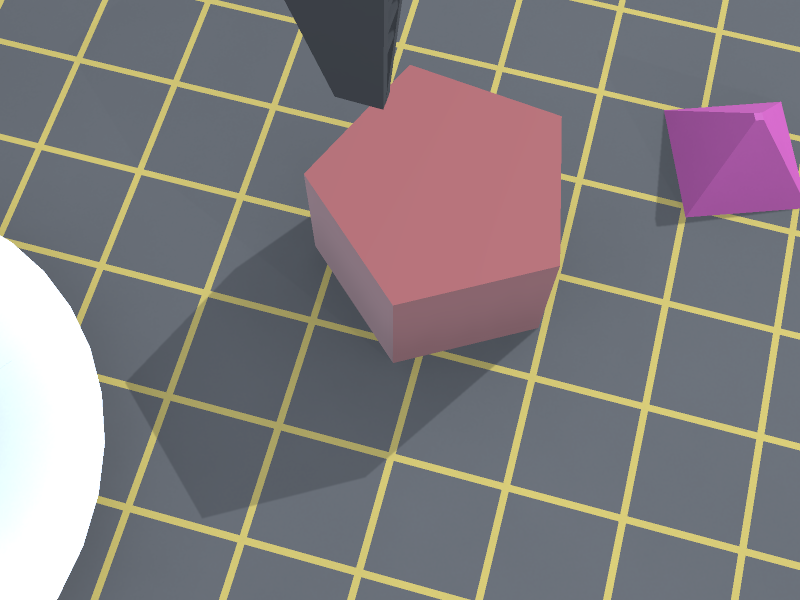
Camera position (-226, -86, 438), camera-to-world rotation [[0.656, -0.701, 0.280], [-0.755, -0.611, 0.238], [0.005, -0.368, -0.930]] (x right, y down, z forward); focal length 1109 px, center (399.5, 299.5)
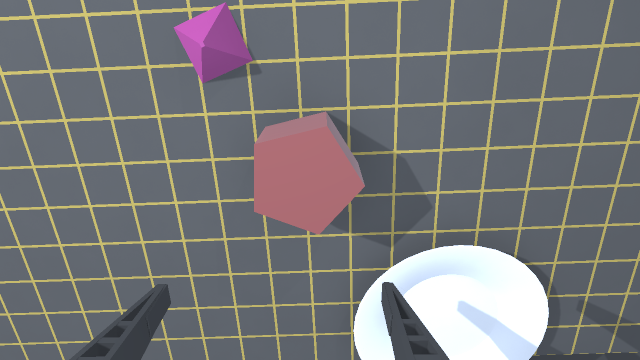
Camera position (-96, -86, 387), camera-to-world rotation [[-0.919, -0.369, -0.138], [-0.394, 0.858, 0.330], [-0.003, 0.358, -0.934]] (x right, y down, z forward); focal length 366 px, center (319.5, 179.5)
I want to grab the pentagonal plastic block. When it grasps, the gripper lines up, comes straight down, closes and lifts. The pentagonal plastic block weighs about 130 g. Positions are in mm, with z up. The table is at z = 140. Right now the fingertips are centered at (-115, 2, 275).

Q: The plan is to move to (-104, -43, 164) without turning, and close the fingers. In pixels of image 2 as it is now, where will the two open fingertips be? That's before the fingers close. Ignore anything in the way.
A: (241, 114) and (370, 112)

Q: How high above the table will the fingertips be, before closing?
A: 24 mm

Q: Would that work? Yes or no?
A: No
